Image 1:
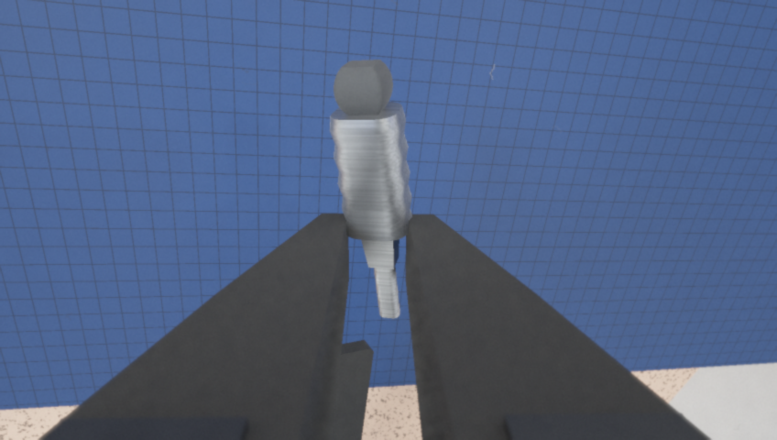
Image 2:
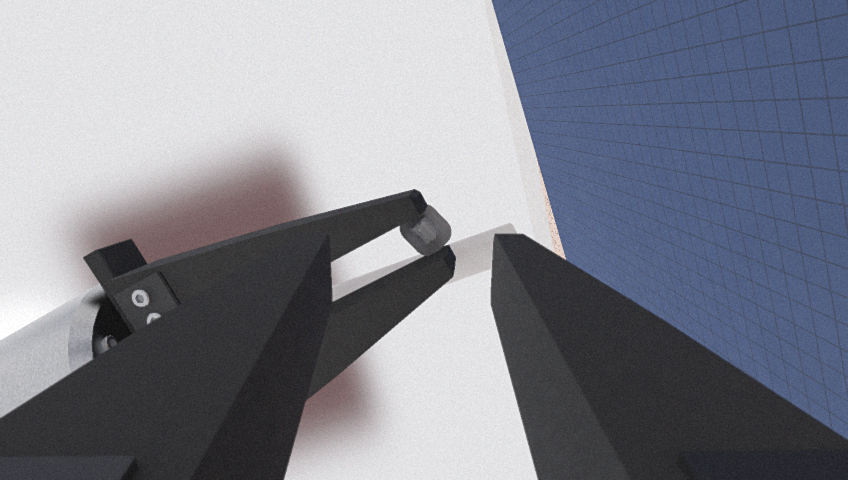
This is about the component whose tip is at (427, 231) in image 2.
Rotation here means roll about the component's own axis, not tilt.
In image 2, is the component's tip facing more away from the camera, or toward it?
Toward

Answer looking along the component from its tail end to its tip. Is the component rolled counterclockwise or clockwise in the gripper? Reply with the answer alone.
Clockwise

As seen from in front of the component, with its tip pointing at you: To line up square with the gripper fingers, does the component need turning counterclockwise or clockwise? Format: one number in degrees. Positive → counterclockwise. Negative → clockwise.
-16

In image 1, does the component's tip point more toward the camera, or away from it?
Away

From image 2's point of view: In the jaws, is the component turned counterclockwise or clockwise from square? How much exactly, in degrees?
Counterclockwise, 16°

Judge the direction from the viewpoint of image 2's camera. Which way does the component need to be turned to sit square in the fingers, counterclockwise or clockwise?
Clockwise
